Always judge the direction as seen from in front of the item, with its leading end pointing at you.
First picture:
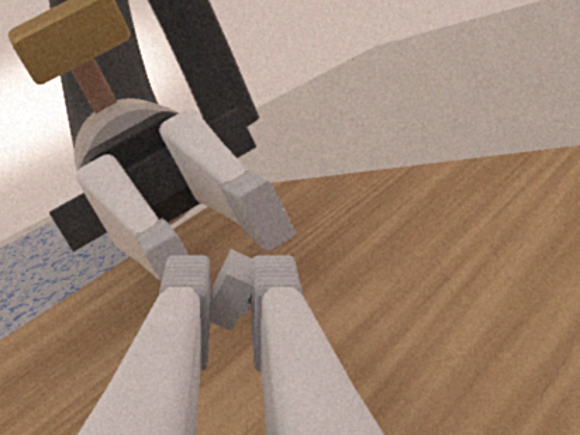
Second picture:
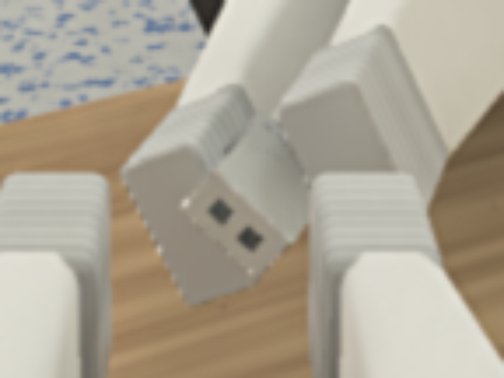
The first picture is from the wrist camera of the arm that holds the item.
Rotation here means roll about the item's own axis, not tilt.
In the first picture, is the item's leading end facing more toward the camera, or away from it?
away

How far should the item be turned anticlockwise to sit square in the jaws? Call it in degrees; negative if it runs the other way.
-24
